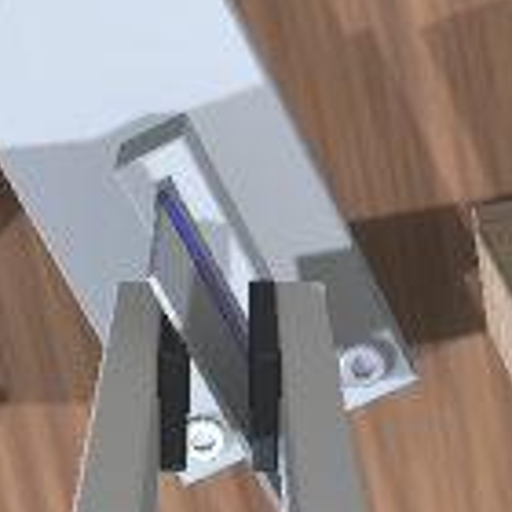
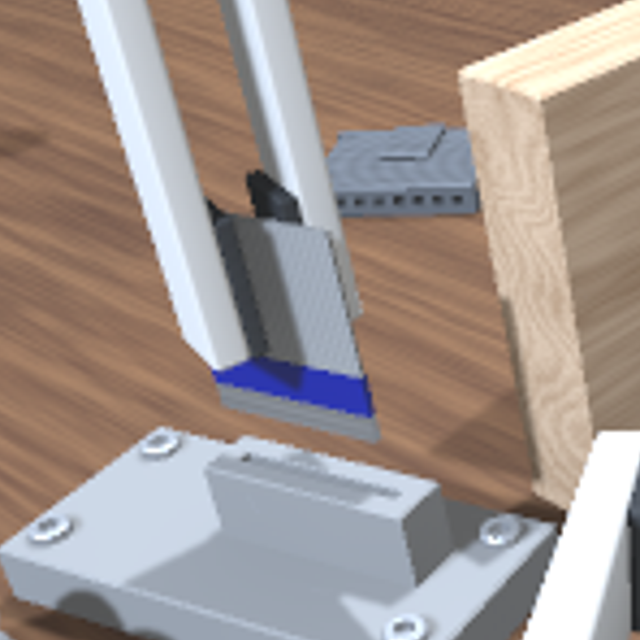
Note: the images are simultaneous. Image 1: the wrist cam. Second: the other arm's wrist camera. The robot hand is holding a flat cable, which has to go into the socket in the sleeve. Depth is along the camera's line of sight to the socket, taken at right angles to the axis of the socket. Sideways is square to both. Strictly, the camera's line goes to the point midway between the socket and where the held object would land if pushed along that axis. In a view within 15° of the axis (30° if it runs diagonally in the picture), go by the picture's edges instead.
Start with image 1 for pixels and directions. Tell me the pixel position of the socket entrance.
(217, 281)
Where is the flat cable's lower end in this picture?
(219, 282)
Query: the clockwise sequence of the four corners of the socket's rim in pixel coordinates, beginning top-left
(155, 183), (169, 176), (276, 374), (263, 381)
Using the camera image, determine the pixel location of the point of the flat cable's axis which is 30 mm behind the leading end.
(219, 395)
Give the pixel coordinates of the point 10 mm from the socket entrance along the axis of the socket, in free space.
(217, 312)
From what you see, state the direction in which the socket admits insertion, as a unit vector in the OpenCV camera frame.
[0.00, -0.32, 0.95]
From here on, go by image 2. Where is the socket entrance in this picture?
(318, 473)
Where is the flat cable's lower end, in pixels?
(300, 422)
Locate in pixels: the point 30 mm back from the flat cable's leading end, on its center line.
(245, 223)
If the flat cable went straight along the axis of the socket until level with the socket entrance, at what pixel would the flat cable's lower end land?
(312, 465)
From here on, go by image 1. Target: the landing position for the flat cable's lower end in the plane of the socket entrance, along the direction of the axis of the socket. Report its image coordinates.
(219, 261)
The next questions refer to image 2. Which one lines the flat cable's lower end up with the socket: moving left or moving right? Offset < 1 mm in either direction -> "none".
none
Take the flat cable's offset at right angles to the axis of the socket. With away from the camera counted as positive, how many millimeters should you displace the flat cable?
-2.4 mm
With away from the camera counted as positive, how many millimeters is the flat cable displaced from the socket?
2.4 mm
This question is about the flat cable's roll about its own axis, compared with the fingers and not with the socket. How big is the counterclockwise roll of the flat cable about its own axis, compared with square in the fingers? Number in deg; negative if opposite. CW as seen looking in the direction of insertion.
27
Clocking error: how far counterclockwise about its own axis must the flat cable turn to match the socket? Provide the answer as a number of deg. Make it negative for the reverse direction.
0
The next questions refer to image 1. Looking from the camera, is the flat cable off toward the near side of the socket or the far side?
Near side
